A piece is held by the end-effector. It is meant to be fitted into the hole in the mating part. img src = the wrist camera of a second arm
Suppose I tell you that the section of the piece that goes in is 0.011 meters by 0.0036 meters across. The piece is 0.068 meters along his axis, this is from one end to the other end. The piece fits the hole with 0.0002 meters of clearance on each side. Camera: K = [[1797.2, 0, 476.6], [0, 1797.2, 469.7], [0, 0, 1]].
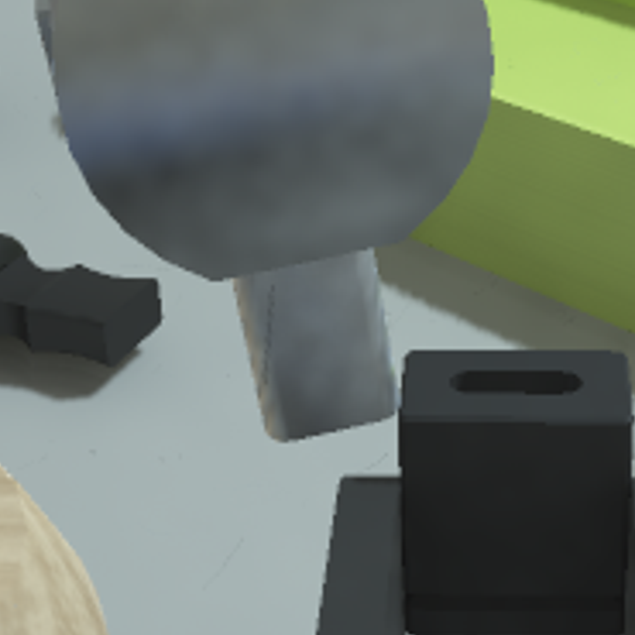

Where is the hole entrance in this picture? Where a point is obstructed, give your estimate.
(515, 382)

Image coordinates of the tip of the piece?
(333, 421)

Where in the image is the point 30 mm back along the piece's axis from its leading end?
(262, 60)

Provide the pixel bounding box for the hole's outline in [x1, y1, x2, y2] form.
[449, 370, 582, 394]

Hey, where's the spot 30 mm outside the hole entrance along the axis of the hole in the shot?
(518, 36)

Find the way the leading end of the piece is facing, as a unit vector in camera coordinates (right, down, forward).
[0.13, 0.84, 0.52]

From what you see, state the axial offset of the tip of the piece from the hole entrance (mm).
1.6 mm

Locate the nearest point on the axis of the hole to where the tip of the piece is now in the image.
(516, 365)

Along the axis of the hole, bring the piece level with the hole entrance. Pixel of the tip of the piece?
(334, 438)

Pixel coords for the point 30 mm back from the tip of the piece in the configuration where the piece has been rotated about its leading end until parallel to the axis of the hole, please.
(313, 57)

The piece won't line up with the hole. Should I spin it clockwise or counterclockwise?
Spin it 14.4° clockwise.

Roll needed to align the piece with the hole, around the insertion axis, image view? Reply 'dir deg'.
cw 14.4

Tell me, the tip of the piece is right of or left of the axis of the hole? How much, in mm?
left, 15.0 mm

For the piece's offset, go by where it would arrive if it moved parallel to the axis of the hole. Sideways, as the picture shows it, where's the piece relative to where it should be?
Too far left

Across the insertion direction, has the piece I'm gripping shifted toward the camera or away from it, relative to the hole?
It has shifted toward the camera.

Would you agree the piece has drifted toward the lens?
Yes
